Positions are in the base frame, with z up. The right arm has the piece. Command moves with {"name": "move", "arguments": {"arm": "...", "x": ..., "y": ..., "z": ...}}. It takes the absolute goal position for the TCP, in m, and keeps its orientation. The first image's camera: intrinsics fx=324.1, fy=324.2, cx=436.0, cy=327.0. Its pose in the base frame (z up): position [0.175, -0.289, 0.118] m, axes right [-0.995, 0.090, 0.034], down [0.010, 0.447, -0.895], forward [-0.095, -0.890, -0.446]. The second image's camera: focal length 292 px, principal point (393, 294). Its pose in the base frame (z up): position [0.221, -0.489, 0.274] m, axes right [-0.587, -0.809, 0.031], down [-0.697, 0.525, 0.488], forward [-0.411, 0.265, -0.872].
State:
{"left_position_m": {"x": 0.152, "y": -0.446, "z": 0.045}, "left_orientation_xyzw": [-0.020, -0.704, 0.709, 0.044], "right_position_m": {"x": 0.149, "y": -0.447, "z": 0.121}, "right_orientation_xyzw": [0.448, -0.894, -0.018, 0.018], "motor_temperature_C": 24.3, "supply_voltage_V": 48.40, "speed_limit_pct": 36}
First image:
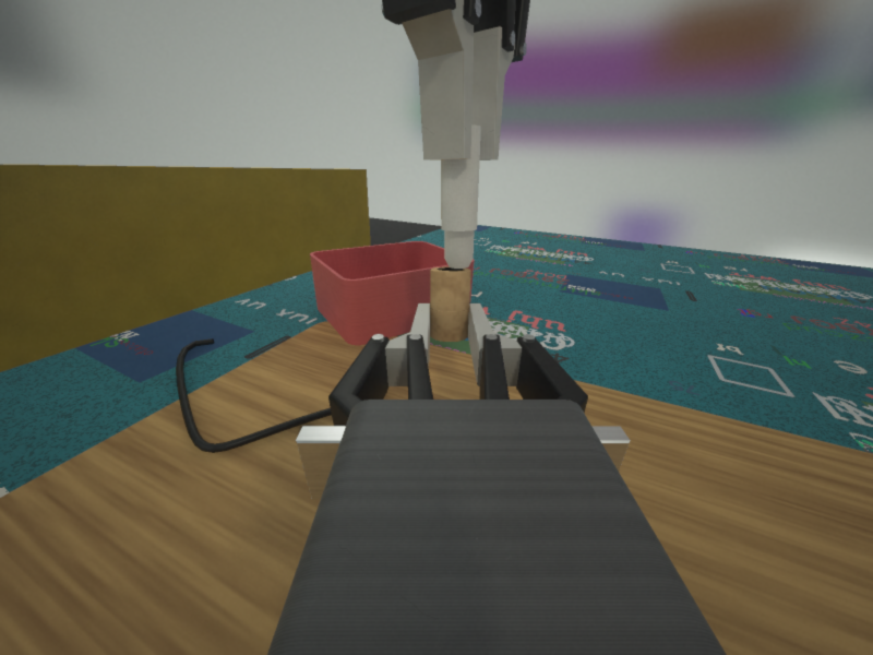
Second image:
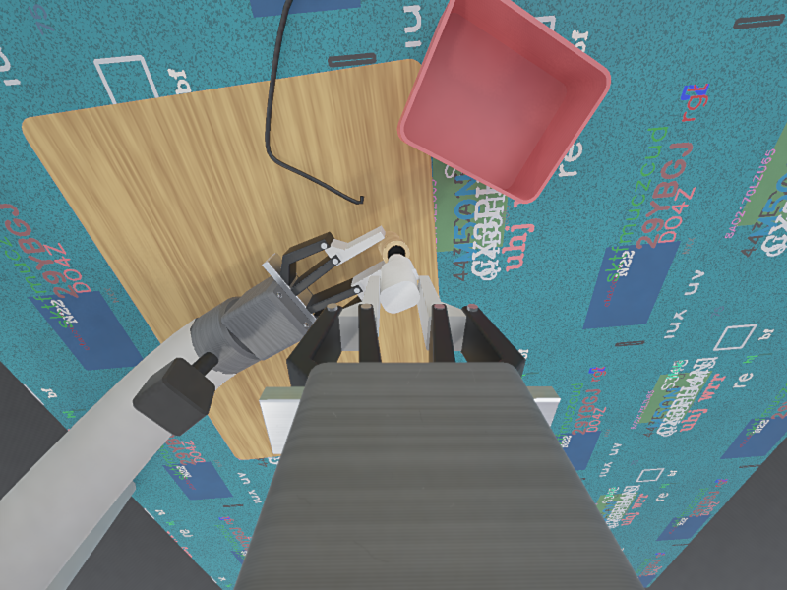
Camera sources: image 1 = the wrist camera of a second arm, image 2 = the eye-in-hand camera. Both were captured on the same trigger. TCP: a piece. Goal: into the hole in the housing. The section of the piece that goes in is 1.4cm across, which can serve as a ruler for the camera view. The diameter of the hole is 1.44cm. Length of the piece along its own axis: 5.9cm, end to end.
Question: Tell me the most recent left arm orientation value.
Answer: [-0.020, -0.704, 0.709, 0.044]

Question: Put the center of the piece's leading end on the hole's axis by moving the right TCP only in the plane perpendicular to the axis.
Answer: {"name": "move", "arguments": {"arm": "right", "x": 0.153, "y": -0.450, "z": 0.121}}

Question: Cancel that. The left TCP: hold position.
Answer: {"name": "move", "arguments": {"arm": "left", "x": 0.152, "y": -0.446, "z": 0.045}}
